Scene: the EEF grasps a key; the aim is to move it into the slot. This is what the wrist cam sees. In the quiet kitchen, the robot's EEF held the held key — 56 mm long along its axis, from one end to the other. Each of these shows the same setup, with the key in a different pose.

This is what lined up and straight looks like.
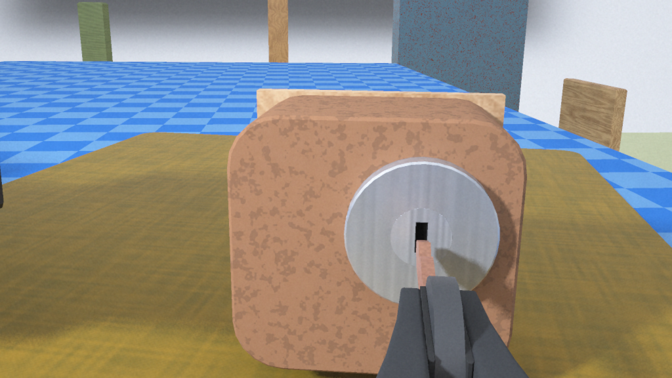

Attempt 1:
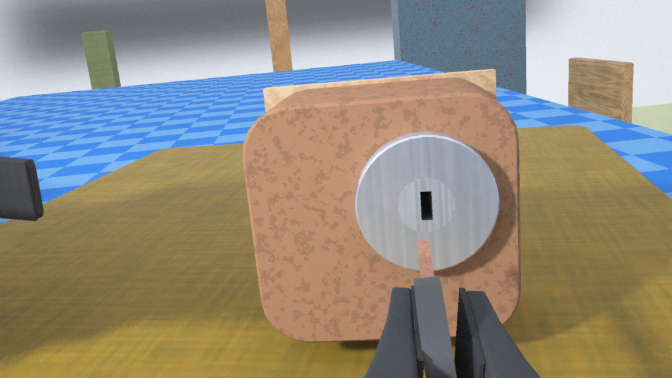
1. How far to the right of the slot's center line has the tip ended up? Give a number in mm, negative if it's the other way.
-1.9
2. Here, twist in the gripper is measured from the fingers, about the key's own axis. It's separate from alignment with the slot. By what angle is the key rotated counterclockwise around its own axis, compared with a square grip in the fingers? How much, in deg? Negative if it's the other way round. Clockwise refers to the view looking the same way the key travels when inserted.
11
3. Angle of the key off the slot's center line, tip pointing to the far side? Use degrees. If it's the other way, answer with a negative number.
0
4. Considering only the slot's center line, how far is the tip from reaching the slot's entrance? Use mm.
15.5 mm

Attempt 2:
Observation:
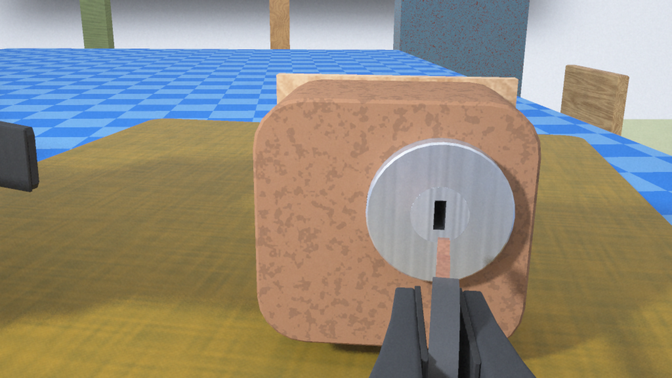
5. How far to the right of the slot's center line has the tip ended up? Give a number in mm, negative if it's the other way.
-0.5
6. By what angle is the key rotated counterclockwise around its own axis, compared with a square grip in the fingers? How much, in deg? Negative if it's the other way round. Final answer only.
0
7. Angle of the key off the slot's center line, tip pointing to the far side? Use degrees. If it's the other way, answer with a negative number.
1
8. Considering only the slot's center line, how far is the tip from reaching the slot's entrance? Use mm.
11.1 mm

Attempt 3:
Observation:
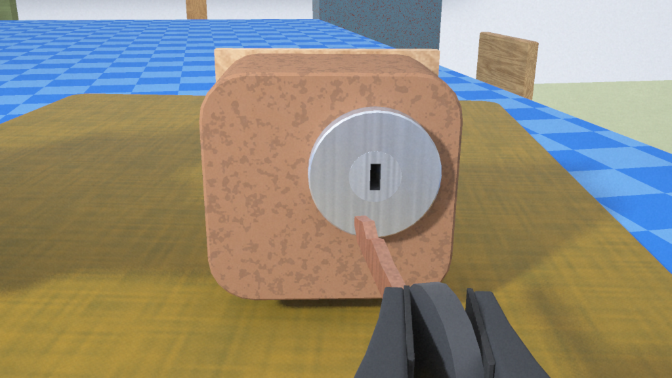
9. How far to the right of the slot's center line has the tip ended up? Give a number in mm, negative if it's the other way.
-5.4
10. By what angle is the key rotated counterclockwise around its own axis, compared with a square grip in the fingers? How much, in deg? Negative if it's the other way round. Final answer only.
-1
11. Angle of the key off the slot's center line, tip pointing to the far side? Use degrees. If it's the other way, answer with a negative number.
-6
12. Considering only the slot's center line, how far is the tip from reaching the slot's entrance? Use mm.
25.9 mm

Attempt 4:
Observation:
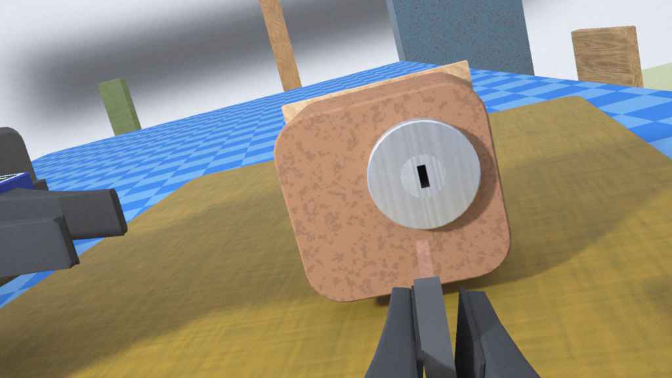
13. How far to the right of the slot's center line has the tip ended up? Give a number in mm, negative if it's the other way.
-2.7
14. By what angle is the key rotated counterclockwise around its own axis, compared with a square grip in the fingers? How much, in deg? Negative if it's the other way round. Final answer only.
11
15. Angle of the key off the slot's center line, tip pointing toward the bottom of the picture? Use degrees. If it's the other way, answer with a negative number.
0
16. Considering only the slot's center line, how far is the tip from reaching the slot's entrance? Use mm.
Can't tell exactly when looking along the axis: probably 39 to 57 mm. A look from the side would help.

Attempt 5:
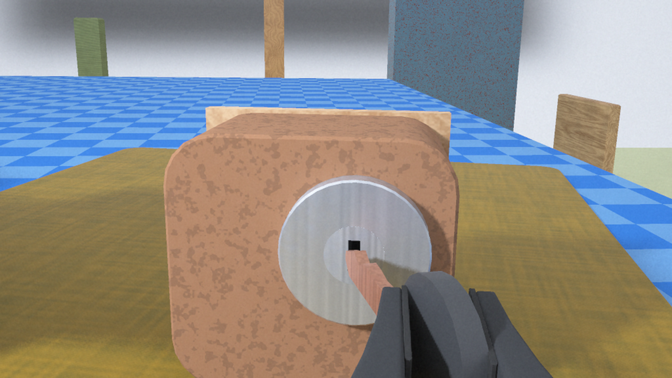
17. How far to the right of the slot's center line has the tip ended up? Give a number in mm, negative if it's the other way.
-0.6
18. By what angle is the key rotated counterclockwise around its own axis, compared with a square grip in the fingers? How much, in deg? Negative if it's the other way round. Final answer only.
0
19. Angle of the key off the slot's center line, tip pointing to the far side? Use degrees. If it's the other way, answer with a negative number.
4
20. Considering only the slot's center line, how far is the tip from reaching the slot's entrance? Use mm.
4.0 mm

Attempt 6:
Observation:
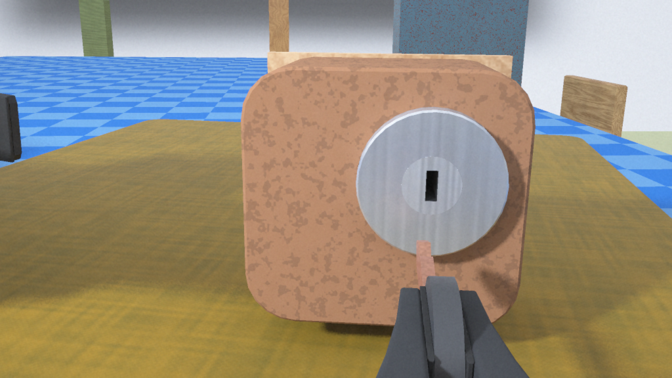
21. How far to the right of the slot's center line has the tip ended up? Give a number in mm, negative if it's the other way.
-3.9
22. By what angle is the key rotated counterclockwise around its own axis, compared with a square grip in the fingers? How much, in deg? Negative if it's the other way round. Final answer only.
0
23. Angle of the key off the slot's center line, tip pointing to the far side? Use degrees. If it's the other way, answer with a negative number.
0
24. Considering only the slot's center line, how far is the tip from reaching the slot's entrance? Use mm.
9.3 mm

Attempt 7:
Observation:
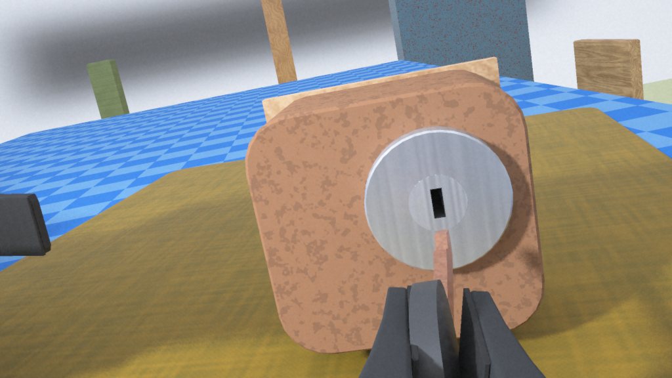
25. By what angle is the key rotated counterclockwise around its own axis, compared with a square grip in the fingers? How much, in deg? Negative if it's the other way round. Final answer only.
15
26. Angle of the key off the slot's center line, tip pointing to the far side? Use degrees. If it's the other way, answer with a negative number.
-2
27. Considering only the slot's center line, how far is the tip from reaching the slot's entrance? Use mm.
12.1 mm
